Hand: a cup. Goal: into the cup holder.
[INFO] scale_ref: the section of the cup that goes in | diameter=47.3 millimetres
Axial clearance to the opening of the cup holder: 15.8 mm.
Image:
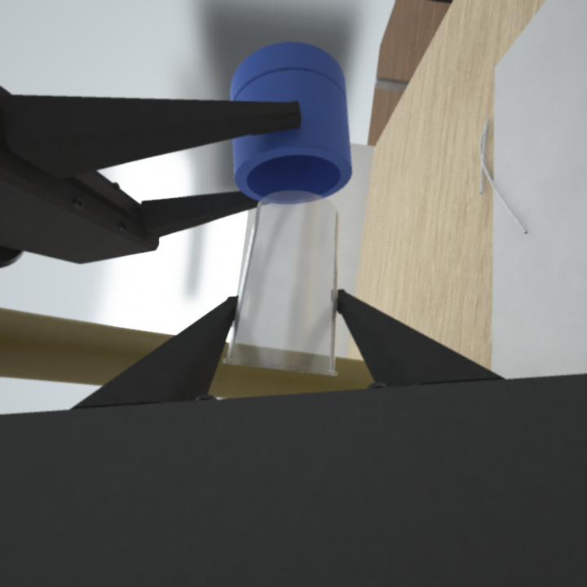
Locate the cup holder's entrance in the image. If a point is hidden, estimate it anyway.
[293, 181]
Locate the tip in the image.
[298, 216]
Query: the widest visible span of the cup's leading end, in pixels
84 px
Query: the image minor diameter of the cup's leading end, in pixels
46 px
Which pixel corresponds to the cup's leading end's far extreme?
[298, 236]
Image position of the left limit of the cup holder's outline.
[247, 185]
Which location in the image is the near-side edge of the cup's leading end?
[298, 190]
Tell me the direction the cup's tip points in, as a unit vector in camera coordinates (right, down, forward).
[0.11, -0.96, 0.27]
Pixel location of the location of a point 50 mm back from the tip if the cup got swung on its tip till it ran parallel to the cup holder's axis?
[303, 305]
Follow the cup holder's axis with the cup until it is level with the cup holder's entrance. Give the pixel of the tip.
[296, 190]
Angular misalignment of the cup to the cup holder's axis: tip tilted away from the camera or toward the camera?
Away
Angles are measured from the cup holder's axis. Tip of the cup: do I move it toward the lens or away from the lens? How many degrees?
Toward the lens, 12°
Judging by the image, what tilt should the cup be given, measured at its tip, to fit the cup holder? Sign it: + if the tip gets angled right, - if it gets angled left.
-9°
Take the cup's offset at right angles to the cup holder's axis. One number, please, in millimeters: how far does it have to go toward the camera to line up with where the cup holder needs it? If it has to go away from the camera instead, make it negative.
+10.2 mm
